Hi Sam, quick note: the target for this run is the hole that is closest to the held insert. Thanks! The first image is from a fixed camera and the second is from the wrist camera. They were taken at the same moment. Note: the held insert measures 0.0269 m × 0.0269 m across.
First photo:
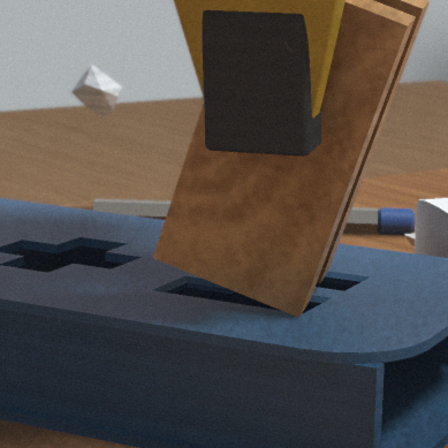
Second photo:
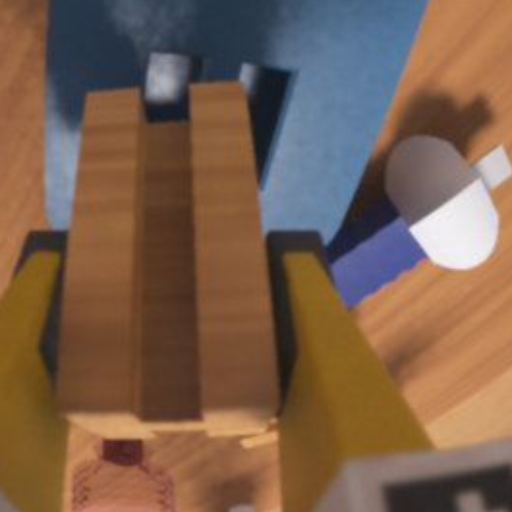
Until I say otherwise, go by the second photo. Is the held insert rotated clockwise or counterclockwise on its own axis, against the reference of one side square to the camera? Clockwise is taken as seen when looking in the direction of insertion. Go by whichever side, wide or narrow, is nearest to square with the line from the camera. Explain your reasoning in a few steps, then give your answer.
Across its leading end, its midline runs from (102, 142) to (242, 132)
Square to the camera, that would run from (101, 138) to (242, 137)
So it's rolled about 5° counterclockwise
=> Counterclockwise
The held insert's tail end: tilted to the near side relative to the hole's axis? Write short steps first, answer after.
If it were straight, the held insert would be seen about 30° from end-on
It's seen about 49° from end-on
Its tail end leans 49 - 30 = 19° to the far side, so its leading end points to the near side
=> No
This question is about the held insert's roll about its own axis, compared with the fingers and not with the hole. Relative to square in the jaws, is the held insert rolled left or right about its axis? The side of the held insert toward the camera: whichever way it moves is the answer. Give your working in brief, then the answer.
Across its leading end, its midline runs from (102, 142) to (242, 132)
Square in the fingers, that would run from (101, 139) to (242, 135)
So it's rolled about 3° left
=> Left
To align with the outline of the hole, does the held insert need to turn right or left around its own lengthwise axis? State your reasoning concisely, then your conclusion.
Across its leading end, its midline runs from (102, 142) to (242, 132)
Matched to the hole, that would run from (101, 130) to (240, 144)
So it's rolled about 14° left
=> Right
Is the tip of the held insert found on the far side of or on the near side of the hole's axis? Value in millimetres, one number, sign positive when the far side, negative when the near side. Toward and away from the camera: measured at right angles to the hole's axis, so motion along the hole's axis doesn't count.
-2.4
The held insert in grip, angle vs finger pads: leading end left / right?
Left
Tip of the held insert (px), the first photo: (245, 263)
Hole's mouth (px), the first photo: (263, 283)
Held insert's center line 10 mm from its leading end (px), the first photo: (262, 213)
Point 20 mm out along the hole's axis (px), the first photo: (266, 175)
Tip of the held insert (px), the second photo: (172, 136)
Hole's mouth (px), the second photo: (211, 125)
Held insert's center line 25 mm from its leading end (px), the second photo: (173, 254)
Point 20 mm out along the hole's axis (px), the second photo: (225, 183)
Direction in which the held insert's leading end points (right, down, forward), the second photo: [-0.03, -0.87, 0.49]
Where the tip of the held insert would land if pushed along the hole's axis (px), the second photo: (170, 122)
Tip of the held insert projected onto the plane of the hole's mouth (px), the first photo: (244, 293)
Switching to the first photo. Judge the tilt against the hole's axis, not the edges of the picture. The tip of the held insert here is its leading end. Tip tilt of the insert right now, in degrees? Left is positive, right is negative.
+17°
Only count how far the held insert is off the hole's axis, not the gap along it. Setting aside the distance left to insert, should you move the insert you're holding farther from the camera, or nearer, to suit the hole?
Farther
